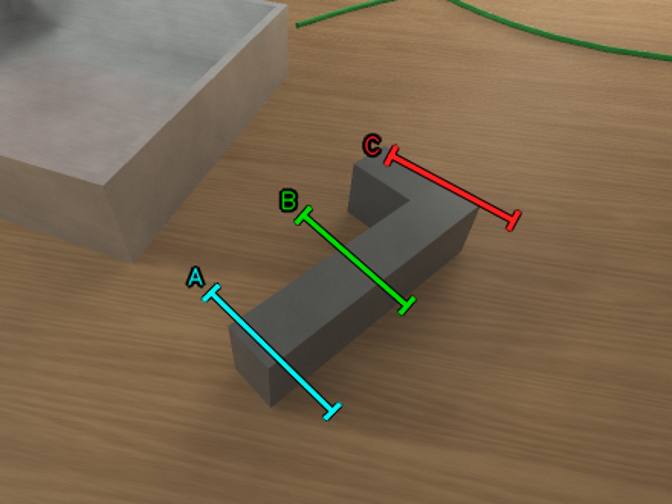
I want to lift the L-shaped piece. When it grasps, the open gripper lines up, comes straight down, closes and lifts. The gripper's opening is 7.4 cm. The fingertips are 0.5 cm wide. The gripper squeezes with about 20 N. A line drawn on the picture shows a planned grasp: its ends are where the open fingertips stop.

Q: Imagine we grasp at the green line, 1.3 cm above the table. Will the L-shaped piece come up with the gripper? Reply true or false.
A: true
